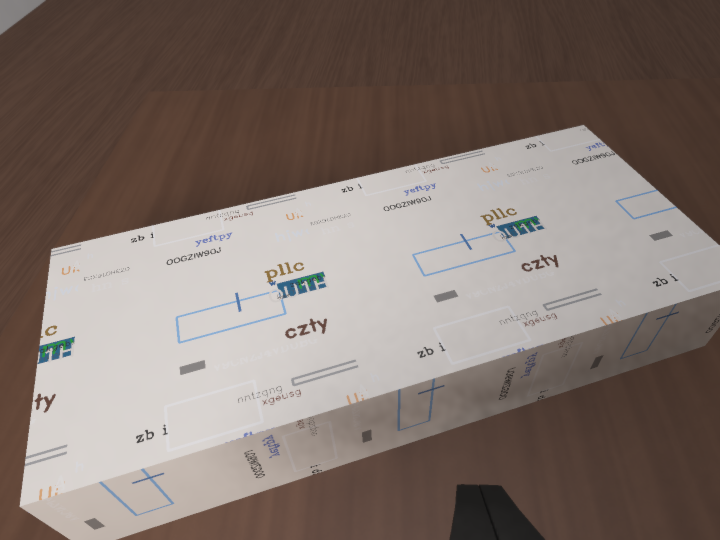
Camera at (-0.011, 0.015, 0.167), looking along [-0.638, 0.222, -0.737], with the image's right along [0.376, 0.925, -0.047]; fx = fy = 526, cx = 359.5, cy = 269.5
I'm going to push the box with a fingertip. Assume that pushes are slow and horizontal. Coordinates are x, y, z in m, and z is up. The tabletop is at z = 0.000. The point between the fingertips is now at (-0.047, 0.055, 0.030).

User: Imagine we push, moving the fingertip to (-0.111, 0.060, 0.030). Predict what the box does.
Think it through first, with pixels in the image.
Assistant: The push goes from (478, 492) to (392, 302).
In the image, it goes mostly up.
The center of mass is at (380, 297). Projected to the push's height, it's at (380, 276).
The push's line passes through the center of mass.
Pushing up, through the center of mass, slides it with almost no turn.
Answer: It slides along with almost no turn.
